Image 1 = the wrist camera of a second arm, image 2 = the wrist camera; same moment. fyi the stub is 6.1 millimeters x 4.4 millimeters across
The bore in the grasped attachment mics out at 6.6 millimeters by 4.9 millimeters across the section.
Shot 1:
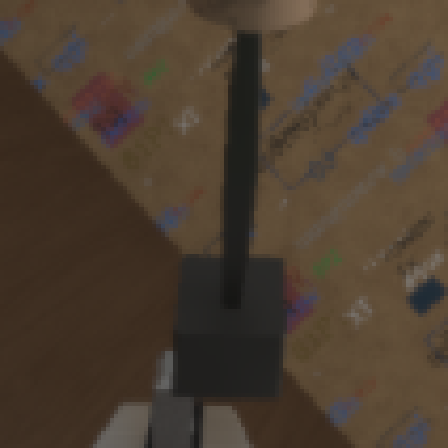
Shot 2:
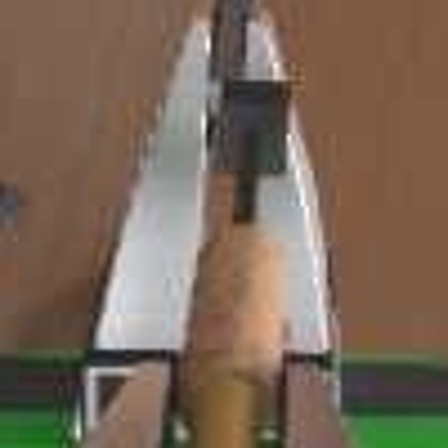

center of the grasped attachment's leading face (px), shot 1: (227, 357)
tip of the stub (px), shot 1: (176, 365)
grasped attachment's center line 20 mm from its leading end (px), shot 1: (237, 204)
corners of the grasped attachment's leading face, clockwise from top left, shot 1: (178, 316), (279, 318), (281, 401), (170, 400)
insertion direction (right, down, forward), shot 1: [-0.10, 0.93, 0.37]
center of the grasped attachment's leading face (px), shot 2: (254, 114)
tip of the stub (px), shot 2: (222, 102)
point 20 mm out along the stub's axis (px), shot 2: (213, 158)
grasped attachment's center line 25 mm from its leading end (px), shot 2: (247, 195)
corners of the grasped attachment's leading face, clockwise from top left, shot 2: (221, 78), (291, 81), (286, 150), (218, 148)
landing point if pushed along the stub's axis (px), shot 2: (255, 109)
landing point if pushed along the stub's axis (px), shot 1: (226, 372)
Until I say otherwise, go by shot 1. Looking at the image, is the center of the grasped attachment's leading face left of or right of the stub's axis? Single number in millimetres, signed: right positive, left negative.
5.5
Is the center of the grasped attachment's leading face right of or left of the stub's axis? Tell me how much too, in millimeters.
right, 5.5 mm
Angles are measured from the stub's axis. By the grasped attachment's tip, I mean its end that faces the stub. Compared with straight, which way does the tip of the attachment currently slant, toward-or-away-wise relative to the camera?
Away from the camera
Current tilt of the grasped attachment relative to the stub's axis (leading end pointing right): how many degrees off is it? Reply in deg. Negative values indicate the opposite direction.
0
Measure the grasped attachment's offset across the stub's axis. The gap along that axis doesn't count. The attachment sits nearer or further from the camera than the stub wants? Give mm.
Nearer, 1.1 mm.
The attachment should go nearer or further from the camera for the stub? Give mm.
Further, 1.1 mm.
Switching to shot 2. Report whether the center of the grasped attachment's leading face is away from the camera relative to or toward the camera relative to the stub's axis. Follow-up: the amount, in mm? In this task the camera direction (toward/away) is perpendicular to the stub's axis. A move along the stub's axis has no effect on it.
away, 0.7 mm
